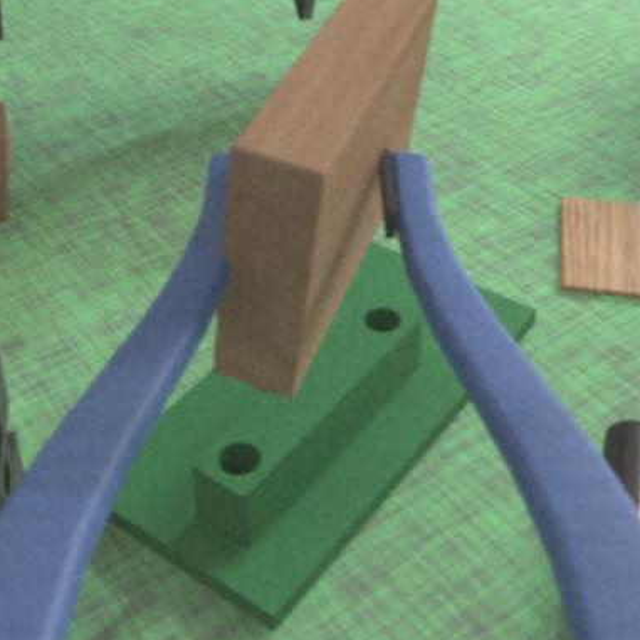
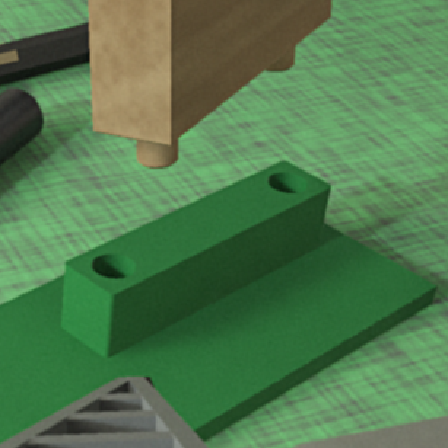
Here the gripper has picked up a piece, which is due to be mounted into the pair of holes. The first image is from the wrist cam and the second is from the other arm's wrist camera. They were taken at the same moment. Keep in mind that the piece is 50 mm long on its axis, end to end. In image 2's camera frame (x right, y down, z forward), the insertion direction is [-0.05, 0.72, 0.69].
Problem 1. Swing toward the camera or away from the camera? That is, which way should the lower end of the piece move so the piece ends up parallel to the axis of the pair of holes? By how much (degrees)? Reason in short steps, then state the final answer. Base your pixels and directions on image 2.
If it were straight, the piece would be seen about 63° from end-on
It's seen about 68° from end-on
Its tail end leans 68 - 63 = 5° away from the camera, so its lower end points toward the camera
Answer: Away, 5°
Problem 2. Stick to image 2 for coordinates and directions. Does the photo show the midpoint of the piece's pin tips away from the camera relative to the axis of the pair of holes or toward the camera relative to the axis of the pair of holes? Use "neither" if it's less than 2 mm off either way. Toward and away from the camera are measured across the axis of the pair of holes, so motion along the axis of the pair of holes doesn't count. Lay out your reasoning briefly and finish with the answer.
Image 2: lower end at (220, 111), pair of holes at (204, 222)
Image 1: lower end at (315, 292), pair of holes at (316, 383)
Let g be the gap along the axis, d the offset away from image 2's camera, and s the offset to the right in image 2
s ≈ 0.0 mm
In image 2 it looks 18.4 mm out along the axis: 0.85 g + 0.52 d = 18.4
In image 1 it looks 15.9 mm out along the axis: 0.72 g - 0.69 d - 0.03 s = 15.9
Solving: g = 21.8 mm, d = -0.3 mm
Answer: neither
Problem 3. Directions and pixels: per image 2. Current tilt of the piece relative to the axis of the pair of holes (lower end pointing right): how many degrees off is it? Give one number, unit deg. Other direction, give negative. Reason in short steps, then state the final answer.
Lower end at (220, 111)
10 mm back along its center line: (222, 51)
If it were straight, that would be at (229, 54)
The difference has a component of 7.2 px left
At about 6.19 px/mm, that's 7.2 / 6.19 = 1.2 mm
Its tail end leans asin(1.2 / 10) = 7° that way, so its lower end points right
Answer: 7
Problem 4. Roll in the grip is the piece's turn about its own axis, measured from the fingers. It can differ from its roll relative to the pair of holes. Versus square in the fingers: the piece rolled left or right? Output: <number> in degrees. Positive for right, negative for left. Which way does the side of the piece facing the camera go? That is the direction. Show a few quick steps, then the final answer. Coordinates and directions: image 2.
Across its lower end, its midline runs from (204, 108) to (238, 114)
Square in the fingers, that would run from (202, 110) to (239, 111)
So it's rolled about 20° left
Answer: -20
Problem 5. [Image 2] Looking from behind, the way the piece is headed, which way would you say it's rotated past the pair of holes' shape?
Counterclockwise.
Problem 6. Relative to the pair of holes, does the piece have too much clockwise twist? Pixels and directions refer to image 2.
No.
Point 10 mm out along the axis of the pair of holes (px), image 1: (315, 343)
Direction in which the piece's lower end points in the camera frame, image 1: [-0.11, 0.80, 0.58]
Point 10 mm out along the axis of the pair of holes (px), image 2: (212, 172)
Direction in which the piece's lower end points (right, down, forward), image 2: [0.05, 0.79, 0.61]
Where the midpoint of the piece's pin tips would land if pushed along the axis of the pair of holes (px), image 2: (204, 223)
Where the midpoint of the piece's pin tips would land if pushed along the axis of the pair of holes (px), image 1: (316, 382)
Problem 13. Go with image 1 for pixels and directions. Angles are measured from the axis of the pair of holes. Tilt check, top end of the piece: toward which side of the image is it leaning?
Right
